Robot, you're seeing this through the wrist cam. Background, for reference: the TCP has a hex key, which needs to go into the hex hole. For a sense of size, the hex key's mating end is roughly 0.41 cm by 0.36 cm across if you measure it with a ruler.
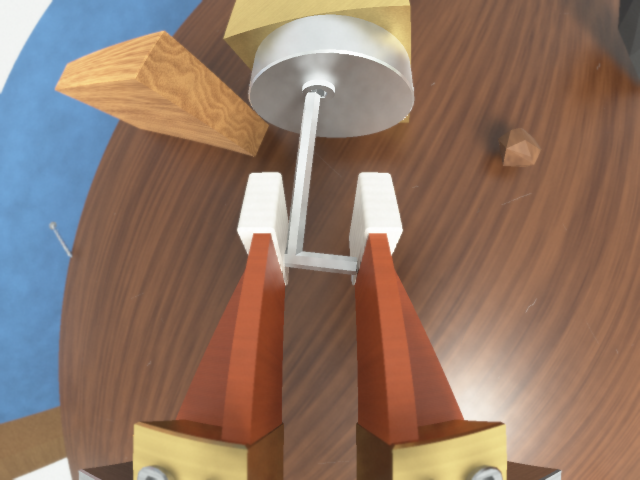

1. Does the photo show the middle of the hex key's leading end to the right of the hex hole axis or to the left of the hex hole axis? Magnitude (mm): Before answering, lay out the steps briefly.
Tip at [313, 95], hex hole at [318, 93]
Gap along the axis ≈ 1.7 mm
Pushed straight in, it lands at [313, 90]
Its miss has a component of 5.2 px to the left
Scale that way ≈ 3.63 px/mm
Offset = 5.2 / 3.63 = 1.4 mm
=> Left, 1.4 mm
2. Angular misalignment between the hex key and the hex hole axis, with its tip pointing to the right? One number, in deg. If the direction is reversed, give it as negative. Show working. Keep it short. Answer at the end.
Tip at [313, 95]
30 mm back along its center line: [299, 201]
If it were straight, that would be at [307, 202]
The difference has a component of 8.1 px to the left
At about 4.13 px/mm, that's 8.1 / 4.13 = 2.0 mm
Its back end leans asin(2.0 / 30) = 4° that way, so its tip points to the right
=> 4
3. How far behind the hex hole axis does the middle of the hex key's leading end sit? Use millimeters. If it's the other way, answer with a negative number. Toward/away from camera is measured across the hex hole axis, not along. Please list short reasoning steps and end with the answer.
Tip at [313, 95], hex hole at [318, 93]
Gap along the axis ≈ 1.7 mm
Pushed straight in, it lands at [313, 90]
Its miss has a component of 3.4 px toward the viewer
Scale that way ≈ 1.93 px/mm
Offset = 3.4 / 1.93 = 1.8 mm
=> -1.8
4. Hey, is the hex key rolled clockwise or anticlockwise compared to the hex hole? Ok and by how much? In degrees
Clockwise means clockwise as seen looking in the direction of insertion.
Unclear from this view: somewhere between 8° clockwise and 22° anticlockwise. A closer look or another angle would help.
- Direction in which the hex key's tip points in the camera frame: [0.10, -0.99, 0.03]
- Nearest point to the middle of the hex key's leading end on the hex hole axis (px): [318, 98]
